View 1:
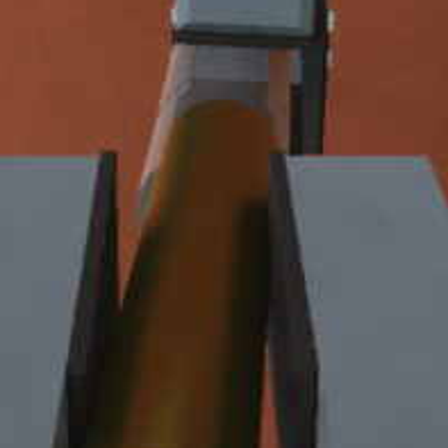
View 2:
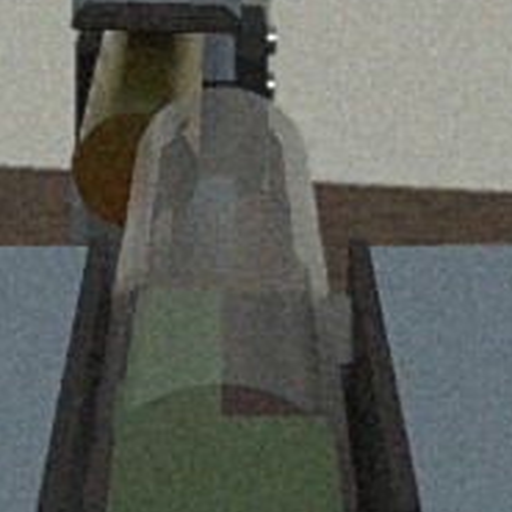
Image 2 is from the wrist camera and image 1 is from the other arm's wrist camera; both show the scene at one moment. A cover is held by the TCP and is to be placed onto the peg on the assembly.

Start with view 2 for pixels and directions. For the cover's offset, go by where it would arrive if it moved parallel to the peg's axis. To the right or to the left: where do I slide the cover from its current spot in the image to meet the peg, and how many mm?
To the left, 8.6 mm
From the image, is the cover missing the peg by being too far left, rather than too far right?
No
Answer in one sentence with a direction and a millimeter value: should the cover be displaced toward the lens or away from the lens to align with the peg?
It should be displaced 1.6 mm away from the lens.
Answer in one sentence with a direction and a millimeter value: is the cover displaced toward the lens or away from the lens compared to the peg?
It is displaced 1.6 mm toward the lens.
